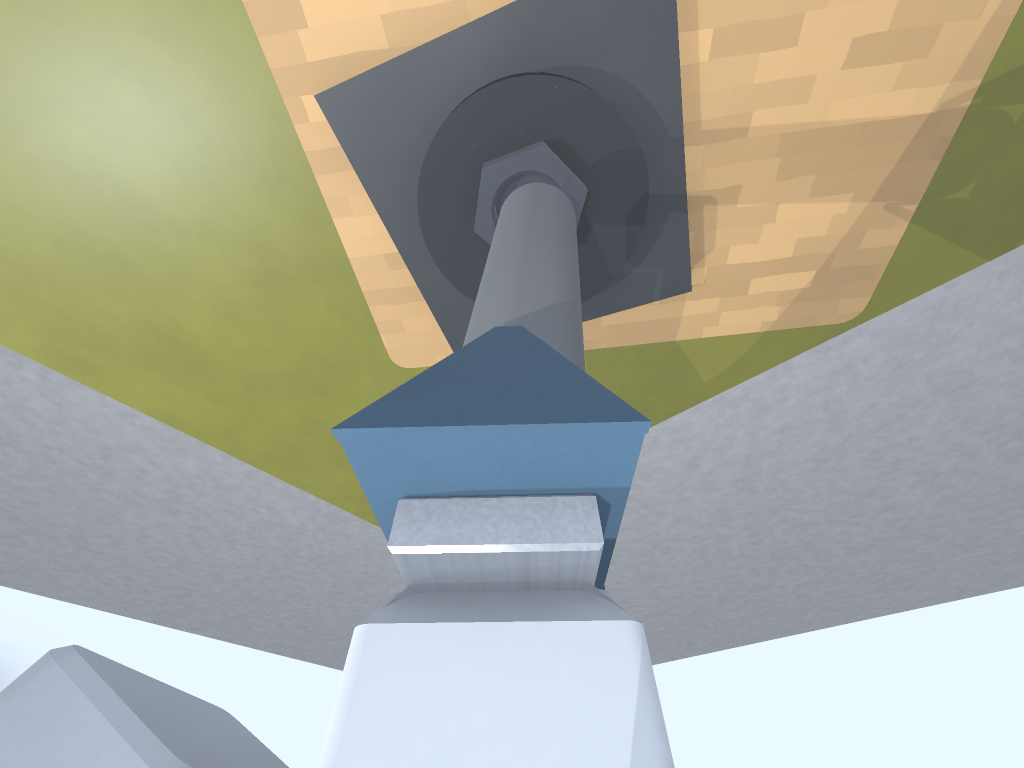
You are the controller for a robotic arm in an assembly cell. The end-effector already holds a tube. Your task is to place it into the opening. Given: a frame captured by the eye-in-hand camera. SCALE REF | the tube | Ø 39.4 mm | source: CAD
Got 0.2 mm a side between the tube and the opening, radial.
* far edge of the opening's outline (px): (533, 244)
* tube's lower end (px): (537, 223)
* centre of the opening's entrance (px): (528, 211)
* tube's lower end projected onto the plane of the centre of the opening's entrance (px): (534, 203)
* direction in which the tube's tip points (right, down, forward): [0.09, -0.69, 0.71]
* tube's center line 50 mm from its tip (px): (532, 270)
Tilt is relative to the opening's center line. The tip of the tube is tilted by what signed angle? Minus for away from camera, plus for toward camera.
+2.2°
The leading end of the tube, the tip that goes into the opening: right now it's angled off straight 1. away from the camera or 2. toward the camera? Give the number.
2
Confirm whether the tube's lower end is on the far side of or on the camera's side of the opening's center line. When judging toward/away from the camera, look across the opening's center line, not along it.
camera's side
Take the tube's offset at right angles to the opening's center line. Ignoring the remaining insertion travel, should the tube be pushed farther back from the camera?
Yes.
